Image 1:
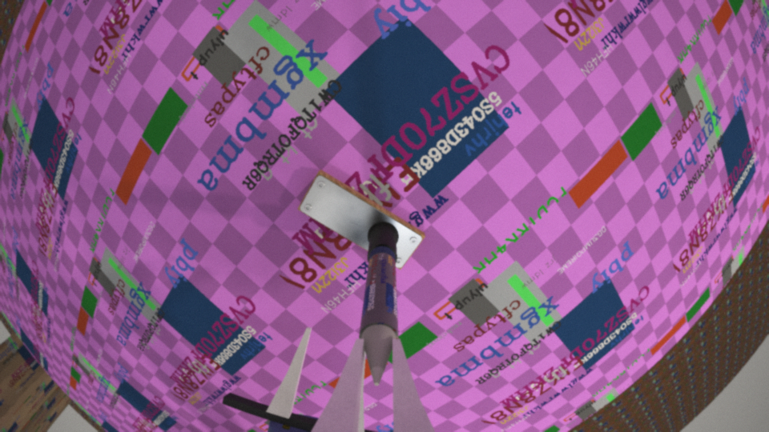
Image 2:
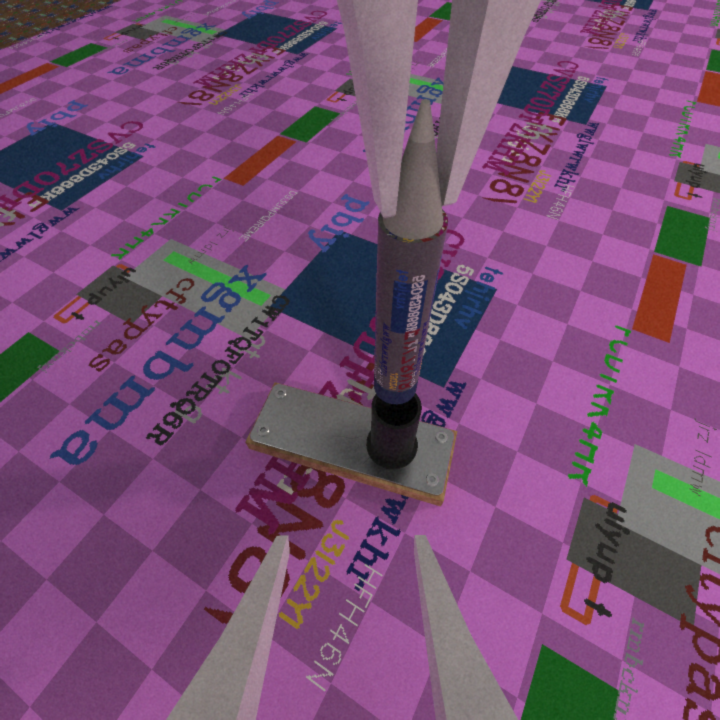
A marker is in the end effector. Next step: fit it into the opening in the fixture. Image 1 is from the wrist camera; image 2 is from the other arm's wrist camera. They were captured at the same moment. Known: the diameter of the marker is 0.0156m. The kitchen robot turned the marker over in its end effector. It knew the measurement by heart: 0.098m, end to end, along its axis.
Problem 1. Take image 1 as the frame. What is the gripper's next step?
Shift the marker 0.40 cm further from the camera. Then push it straight in.
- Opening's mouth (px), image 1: (382, 257)
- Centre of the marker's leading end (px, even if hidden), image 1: (382, 257)
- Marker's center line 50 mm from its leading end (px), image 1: (380, 305)
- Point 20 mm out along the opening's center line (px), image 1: (381, 273)
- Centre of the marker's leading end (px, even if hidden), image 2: (395, 386)
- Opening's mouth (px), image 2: (396, 406)
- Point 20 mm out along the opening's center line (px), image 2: (400, 378)
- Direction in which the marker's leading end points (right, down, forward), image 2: [0.01, 0.56, 0.83]
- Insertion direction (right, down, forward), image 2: [0.01, 0.56, 0.83]
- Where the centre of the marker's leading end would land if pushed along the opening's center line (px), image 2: (393, 397)
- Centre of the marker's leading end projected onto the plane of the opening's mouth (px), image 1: (382, 252)
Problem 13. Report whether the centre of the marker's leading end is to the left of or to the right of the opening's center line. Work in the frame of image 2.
Left
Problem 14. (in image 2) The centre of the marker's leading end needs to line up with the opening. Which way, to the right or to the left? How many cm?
Right, 0.14 cm
